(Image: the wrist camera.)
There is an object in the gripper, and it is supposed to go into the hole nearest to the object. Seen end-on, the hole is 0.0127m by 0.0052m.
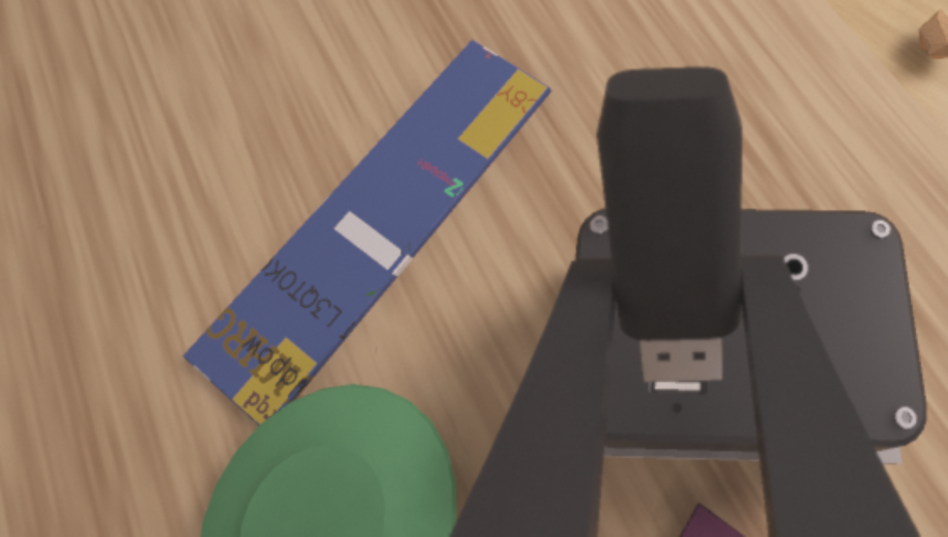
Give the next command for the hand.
Tilt the object's rear end 30 degrees toward the bottom of the picture, pivoting on its tip. Turn it 2 degrees clockwise, as seen from its rear end. Shift the object 1.4 mm to the left and 4.1 mm toward the top of the picture. Then slide it straight in.

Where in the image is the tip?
(682,369)

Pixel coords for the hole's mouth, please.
(677,380)

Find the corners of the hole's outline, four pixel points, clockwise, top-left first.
(648,367), (707,368), (707,394), (647,393)

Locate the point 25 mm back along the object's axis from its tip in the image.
(675,247)

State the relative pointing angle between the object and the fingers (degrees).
93

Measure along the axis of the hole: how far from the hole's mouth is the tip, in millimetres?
Hard to tell from nearly end-on: probably 33 to 49 mm. A side view would help.

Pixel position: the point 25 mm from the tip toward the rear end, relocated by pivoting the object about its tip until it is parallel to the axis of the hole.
(680,336)

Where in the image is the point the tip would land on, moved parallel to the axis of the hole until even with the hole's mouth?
(684,401)
